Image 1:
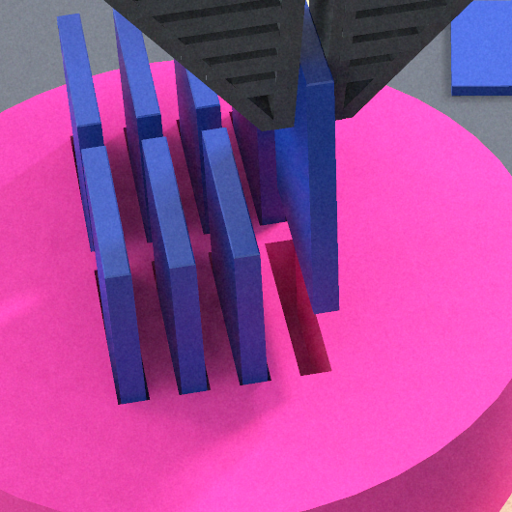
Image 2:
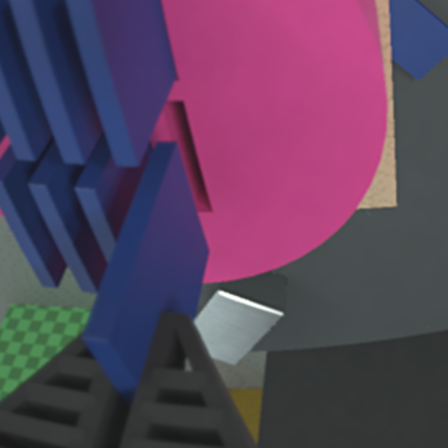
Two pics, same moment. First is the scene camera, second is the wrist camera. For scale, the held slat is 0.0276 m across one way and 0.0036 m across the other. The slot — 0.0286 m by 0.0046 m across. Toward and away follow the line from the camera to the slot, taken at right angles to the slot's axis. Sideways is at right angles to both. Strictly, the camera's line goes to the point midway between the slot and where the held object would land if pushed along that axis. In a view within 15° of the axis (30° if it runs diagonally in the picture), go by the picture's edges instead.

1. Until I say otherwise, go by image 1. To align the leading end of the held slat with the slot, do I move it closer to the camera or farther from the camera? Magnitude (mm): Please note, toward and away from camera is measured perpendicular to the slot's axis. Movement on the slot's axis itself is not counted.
0.3 mm closer
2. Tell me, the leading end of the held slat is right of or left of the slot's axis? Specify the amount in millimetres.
1.8 mm right
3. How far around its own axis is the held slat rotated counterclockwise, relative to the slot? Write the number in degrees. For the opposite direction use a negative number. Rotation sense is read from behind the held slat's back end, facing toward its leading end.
0
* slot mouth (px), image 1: (297, 305)
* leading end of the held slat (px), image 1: (307, 247)
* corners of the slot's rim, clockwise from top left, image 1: (264, 243), (294, 239), (332, 371), (300, 376)
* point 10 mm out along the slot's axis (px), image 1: (295, 254)
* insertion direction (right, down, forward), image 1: [0.08, 0.71, 0.70]
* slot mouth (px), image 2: (187, 160)
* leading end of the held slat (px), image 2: (184, 199)
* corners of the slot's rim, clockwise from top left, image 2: (160, 100), (183, 100), (213, 212), (192, 212)
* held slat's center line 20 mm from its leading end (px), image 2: (159, 285)
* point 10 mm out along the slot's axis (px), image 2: (176, 195)
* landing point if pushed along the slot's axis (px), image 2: (196, 160)
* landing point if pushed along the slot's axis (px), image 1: (309, 303)
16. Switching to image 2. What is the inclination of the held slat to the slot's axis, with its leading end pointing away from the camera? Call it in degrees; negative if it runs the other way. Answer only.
0
